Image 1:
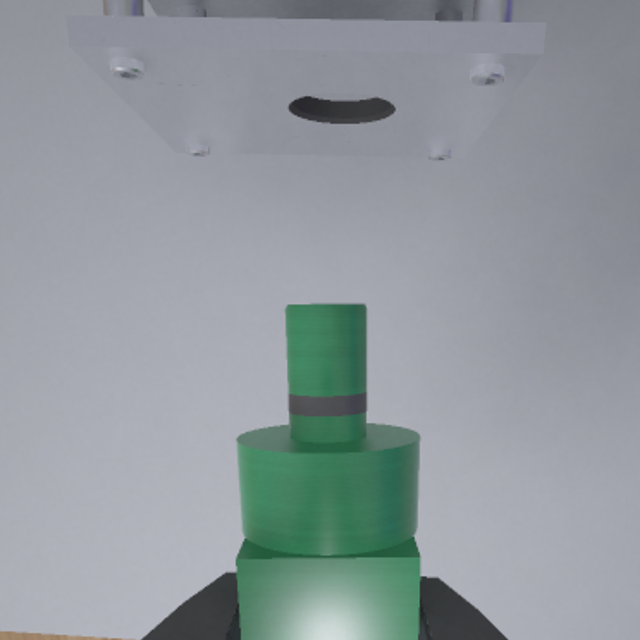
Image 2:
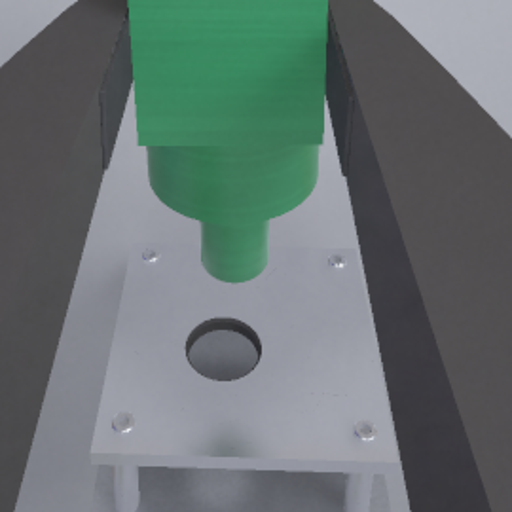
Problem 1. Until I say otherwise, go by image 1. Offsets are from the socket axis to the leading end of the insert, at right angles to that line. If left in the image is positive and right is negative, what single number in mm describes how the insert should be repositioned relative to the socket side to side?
-1.9 mm
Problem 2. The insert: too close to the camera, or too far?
Too close
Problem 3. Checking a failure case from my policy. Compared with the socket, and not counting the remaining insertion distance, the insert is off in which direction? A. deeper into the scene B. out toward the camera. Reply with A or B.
B
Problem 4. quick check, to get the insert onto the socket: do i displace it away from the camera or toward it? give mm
away from the camera, 4.7 mm
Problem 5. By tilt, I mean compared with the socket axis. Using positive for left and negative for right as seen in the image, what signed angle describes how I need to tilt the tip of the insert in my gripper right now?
-2.1°
